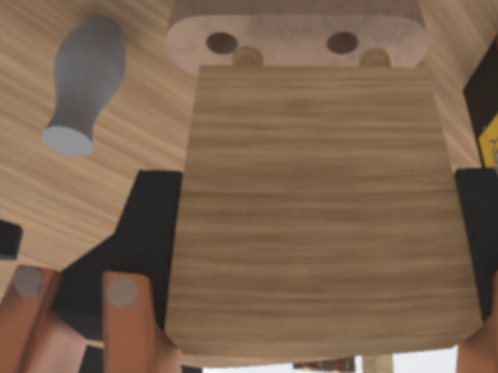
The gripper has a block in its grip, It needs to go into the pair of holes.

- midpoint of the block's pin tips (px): [311, 56]
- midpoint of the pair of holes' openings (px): [282, 43]
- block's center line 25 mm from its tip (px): [316, 148]
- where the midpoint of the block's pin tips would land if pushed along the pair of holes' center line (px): [310, 37]
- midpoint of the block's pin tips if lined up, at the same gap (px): [282, 61]
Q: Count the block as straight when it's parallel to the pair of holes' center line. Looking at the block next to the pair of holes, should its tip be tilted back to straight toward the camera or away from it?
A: Its tip should be tilted back toward the camera.
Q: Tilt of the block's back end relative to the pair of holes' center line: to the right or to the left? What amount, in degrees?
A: 0°
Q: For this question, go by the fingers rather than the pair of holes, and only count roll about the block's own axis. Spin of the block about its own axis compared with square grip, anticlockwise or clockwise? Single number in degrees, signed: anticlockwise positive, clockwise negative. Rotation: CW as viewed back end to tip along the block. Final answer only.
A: -1
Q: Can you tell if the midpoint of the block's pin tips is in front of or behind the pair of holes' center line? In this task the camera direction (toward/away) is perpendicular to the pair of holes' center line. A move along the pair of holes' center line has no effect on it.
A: in front
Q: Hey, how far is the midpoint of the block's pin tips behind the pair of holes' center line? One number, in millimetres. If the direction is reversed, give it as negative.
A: -2
